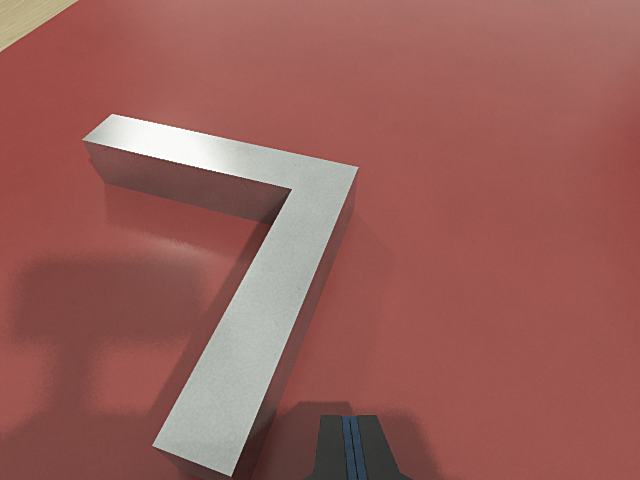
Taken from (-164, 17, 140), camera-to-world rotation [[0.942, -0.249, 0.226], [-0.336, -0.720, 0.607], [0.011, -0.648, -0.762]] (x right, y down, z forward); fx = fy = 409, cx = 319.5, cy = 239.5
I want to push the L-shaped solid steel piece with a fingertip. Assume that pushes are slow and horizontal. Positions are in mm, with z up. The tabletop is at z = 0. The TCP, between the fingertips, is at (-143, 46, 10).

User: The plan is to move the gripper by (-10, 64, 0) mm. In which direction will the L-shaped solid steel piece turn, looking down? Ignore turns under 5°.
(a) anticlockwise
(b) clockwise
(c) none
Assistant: b

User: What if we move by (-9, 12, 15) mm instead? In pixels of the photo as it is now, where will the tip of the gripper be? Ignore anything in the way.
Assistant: (306, 388)
